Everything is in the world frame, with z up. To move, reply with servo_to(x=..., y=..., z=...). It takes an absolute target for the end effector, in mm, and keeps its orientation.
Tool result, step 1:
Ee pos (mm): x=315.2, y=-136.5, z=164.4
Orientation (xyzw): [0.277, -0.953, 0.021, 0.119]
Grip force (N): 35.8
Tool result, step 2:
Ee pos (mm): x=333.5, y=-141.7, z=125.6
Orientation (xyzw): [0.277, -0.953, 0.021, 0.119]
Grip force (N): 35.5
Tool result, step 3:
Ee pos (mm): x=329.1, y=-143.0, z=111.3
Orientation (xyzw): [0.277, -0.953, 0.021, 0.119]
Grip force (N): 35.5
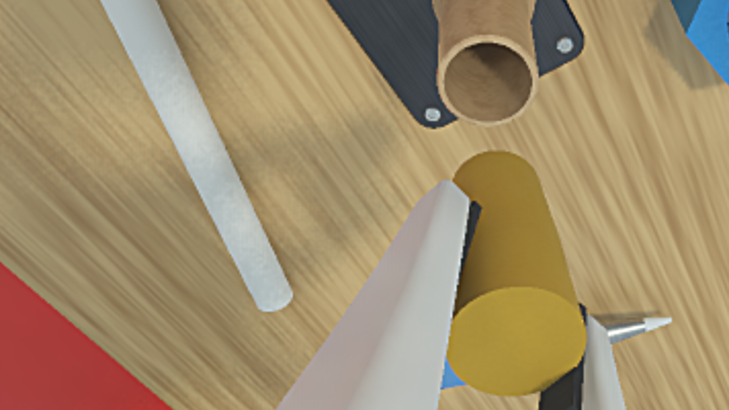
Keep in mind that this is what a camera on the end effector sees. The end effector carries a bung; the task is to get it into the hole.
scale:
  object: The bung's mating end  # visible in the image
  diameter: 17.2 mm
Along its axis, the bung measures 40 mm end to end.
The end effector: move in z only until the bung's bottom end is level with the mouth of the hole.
servo_to(x=329.1, y=-143.0, z=73.0)

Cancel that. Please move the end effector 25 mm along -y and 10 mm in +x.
servo_to(x=339.1, y=-168.0, z=111.3)
